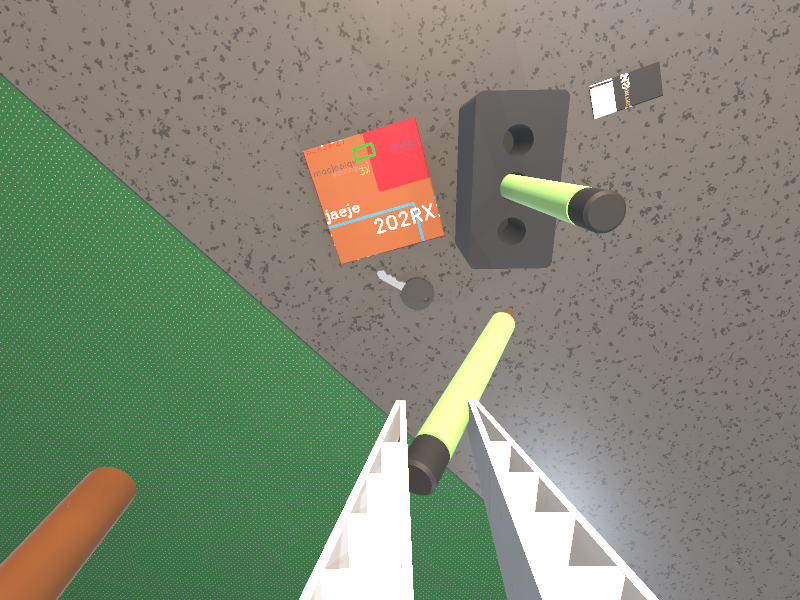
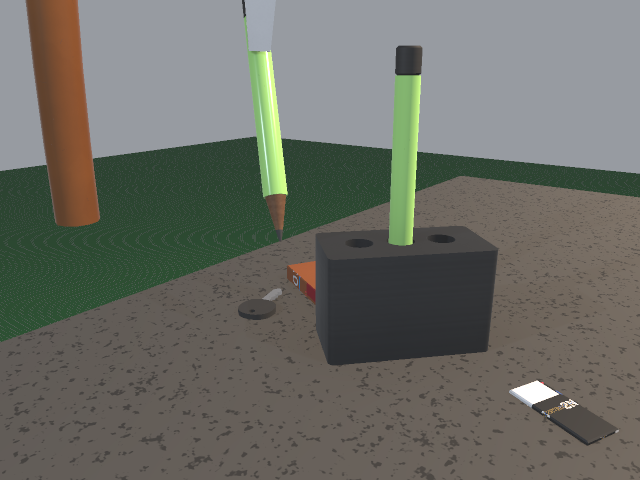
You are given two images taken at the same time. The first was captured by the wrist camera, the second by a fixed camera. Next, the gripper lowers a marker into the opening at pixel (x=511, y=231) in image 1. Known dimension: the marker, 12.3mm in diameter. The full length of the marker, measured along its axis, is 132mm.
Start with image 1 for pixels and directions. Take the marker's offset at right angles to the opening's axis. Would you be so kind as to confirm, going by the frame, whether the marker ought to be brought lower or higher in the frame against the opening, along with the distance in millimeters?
Higher, 41 mm

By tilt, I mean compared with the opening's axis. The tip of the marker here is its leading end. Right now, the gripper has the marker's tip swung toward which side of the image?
Right

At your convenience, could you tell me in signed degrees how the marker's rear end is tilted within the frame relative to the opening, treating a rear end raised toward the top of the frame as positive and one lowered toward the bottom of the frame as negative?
-3.1°

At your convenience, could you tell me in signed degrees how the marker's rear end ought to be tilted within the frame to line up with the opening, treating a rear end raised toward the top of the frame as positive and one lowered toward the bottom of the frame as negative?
+3.1°
